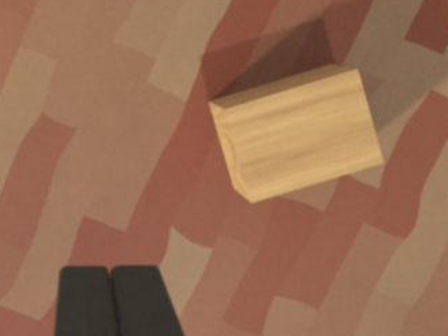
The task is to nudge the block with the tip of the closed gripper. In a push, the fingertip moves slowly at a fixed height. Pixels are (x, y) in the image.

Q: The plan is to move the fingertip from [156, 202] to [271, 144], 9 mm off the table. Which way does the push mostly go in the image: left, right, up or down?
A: right

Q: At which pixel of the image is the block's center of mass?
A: [292, 131]

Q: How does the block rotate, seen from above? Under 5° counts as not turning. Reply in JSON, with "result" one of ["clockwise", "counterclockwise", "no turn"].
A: {"result": "no turn"}
